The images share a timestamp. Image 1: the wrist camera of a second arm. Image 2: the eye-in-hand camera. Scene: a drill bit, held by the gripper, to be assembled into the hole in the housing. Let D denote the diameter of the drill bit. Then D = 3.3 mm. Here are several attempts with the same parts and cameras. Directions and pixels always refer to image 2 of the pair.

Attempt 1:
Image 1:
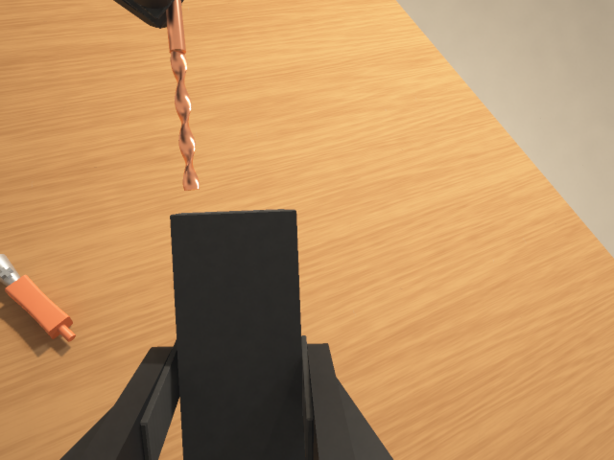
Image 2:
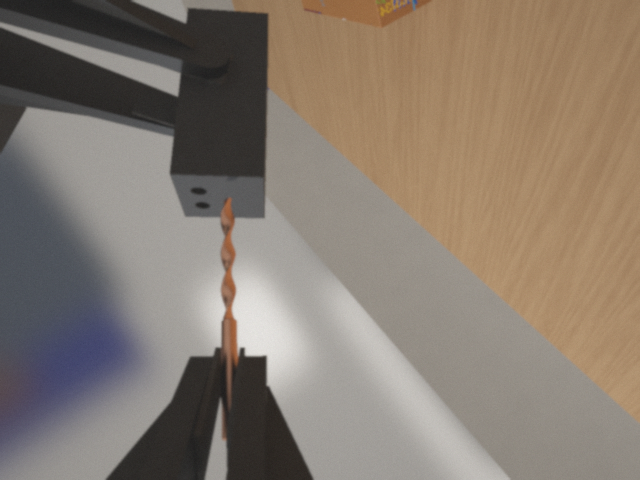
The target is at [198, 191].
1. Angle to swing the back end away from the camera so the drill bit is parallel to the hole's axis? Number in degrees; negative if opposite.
+3
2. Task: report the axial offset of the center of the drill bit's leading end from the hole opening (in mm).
4.7 mm

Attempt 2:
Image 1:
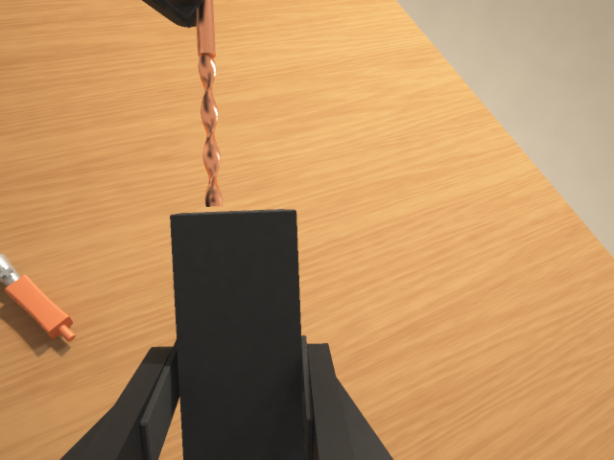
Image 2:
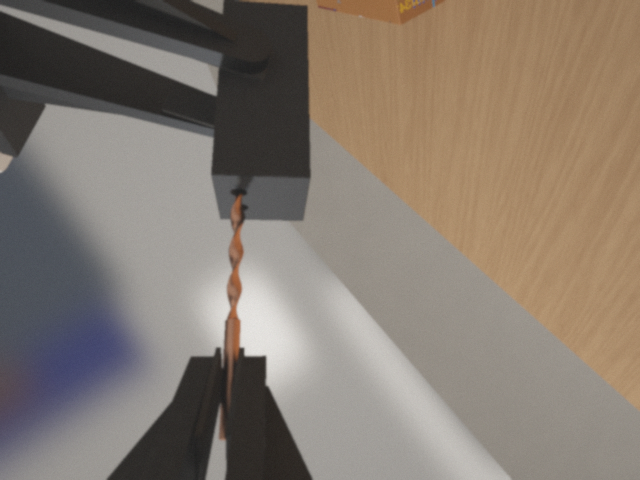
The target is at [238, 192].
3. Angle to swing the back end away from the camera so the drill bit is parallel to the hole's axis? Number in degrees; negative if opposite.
0
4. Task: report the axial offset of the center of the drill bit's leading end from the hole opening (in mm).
1.1 mm
